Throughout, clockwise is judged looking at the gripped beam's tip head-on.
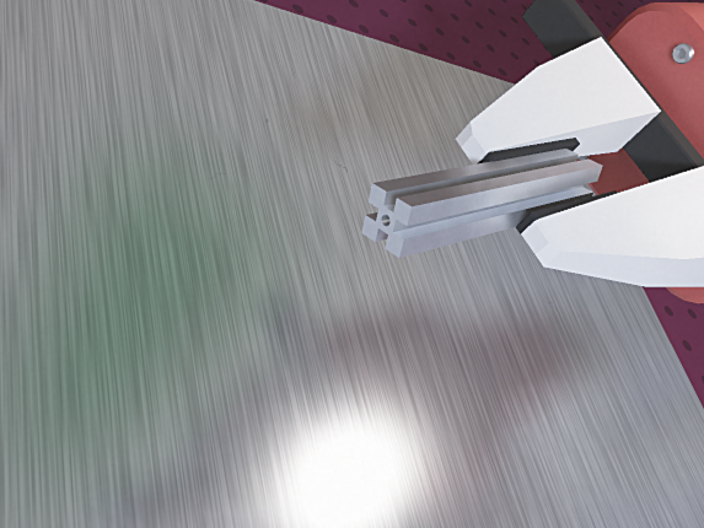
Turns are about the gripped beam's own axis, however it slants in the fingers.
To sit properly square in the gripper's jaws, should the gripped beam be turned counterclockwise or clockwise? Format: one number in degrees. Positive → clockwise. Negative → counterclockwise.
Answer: 28
